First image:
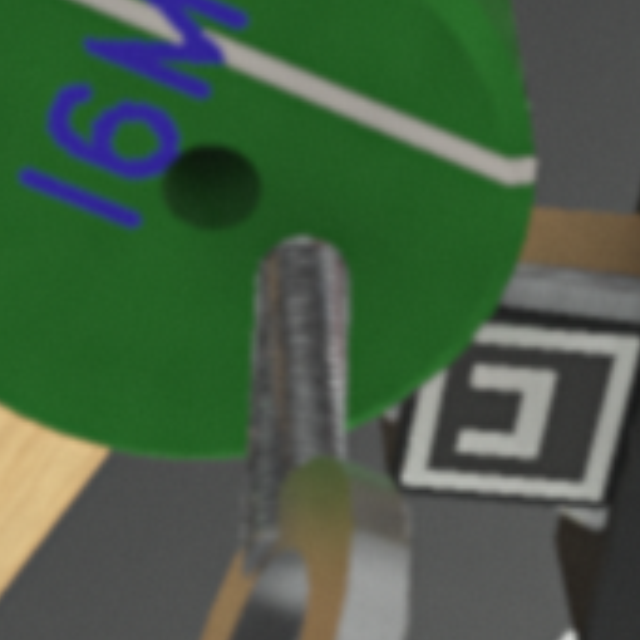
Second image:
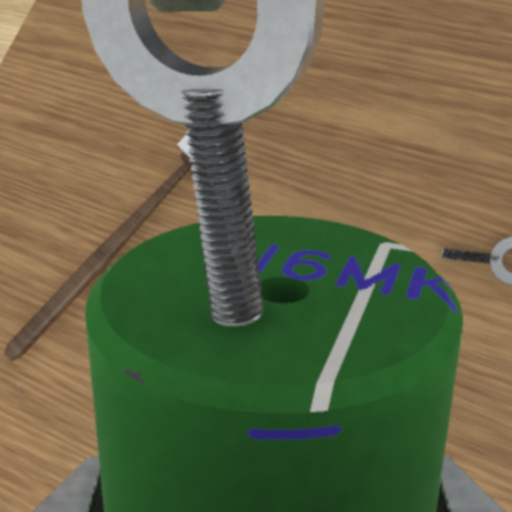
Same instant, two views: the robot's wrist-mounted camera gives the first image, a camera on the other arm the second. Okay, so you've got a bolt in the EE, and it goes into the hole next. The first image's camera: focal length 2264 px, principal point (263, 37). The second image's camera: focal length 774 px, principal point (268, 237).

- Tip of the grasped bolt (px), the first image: (303, 270)
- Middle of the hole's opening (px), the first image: (211, 187)
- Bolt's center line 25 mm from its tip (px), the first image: (288, 618)
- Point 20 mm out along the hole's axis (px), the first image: (192, 412)
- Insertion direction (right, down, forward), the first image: [0.02, -0.46, 0.89]
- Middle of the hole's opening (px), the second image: (282, 289)
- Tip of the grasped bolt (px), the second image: (237, 314)
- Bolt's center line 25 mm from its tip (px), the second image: (204, 47)
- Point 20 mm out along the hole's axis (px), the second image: (288, 95)
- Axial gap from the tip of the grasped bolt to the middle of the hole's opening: 0.4 mm
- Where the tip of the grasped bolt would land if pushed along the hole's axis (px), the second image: (237, 318)
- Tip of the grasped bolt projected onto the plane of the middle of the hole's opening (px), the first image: (303, 266)
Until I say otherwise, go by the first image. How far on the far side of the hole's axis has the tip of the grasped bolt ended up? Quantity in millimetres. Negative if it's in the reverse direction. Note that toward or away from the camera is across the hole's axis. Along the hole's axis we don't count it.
4.8
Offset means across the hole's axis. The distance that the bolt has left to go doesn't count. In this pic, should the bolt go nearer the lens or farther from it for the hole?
Nearer
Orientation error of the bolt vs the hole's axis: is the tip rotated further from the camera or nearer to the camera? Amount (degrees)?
Nearer, 6.2 degrees
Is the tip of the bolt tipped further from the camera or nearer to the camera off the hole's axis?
Nearer
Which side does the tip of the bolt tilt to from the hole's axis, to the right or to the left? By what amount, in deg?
Right, 0.9 degrees
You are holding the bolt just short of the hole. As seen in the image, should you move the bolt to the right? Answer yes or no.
No
